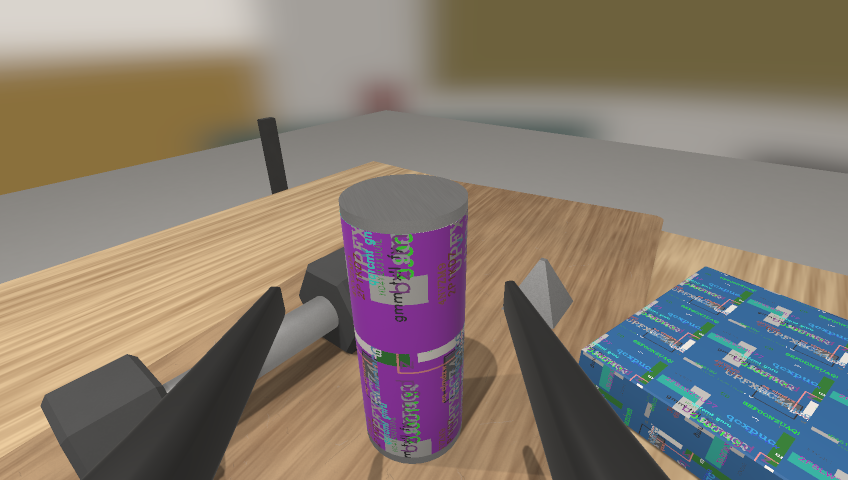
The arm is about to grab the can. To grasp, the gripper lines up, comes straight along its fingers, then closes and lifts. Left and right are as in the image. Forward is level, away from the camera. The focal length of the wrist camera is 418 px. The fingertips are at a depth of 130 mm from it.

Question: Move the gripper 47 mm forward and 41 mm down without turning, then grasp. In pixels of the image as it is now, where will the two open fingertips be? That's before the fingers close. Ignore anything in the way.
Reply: (330, 313) and (481, 309)

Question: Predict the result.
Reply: It's held firmly, and lifts cleanly.

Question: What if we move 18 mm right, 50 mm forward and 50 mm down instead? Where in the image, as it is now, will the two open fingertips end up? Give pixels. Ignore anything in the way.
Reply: (371, 324) and (517, 320)

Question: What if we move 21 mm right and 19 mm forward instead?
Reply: (357, 266) and (553, 261)

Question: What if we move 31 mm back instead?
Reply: (245, 373) and (525, 366)

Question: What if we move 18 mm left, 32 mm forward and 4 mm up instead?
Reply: (260, 242) and (443, 237)

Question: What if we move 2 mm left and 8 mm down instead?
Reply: (280, 320) and (495, 314)

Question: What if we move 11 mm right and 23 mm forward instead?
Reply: (332, 262) and (524, 257)

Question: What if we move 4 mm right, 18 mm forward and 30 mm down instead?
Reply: (320, 337) and (500, 333)

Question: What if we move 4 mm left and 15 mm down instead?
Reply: (279, 336) and (489, 331)
